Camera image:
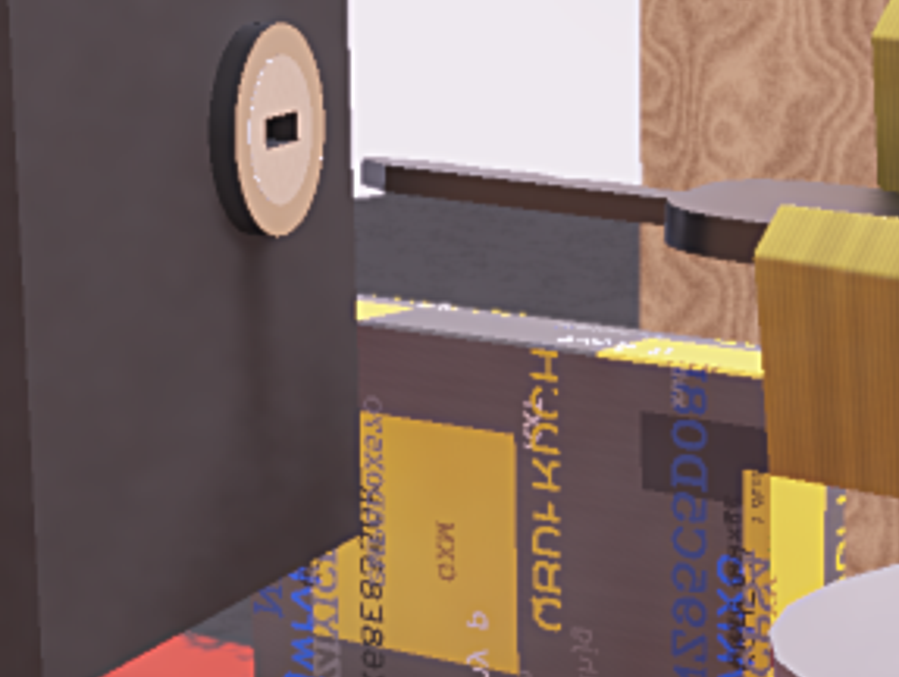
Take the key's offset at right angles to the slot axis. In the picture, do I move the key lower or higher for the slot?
Move it higher in the picture.
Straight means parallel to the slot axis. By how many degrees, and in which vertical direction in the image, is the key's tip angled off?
4.1° up
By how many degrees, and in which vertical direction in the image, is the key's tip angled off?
4.1° up
